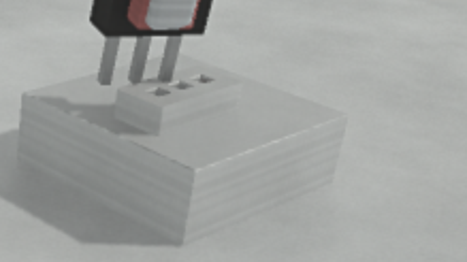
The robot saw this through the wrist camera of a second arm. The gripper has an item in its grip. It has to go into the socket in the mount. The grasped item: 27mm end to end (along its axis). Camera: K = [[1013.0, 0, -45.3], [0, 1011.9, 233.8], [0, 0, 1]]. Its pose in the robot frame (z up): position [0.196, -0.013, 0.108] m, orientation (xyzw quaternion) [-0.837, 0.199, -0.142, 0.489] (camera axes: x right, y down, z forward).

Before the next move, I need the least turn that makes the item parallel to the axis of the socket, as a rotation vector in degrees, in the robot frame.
[-7, -1, 0]

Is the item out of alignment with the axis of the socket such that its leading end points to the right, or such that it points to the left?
left

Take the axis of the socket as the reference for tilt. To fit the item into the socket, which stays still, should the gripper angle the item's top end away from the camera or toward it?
Angle the top end 5 degrees away from the camera.

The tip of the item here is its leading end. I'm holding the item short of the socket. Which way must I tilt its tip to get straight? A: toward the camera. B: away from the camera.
A

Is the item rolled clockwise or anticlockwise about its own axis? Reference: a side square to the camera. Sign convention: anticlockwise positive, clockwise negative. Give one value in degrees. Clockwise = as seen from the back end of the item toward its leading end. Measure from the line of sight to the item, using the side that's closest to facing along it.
31

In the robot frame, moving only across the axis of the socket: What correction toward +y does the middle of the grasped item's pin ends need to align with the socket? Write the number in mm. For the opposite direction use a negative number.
-4.9

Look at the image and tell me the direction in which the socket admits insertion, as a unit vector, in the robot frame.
[0.00, 0.00, -1.00]

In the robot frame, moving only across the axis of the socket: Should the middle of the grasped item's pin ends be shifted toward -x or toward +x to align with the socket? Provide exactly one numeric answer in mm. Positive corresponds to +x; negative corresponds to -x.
10.0

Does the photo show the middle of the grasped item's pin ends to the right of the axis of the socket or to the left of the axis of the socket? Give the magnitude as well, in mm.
10.8 mm left

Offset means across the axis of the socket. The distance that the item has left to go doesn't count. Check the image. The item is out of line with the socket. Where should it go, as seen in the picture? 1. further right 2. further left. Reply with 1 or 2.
1

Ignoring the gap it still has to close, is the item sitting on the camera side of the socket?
Yes

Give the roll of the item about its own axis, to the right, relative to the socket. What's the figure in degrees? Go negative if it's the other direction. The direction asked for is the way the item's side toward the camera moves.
-21

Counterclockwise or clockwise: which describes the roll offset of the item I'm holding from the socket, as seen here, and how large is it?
Clockwise, 21°.
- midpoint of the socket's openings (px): (180, 85)
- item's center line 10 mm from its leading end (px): (143, 42)
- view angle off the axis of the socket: 71°
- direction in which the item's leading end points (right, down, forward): [-0.11, 0.82, 0.56]

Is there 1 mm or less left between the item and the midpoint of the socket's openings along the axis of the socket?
yes
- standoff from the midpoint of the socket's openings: 0.6 mm
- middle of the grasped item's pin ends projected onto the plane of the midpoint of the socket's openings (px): (133, 83)
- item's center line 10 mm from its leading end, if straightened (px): (139, 40)
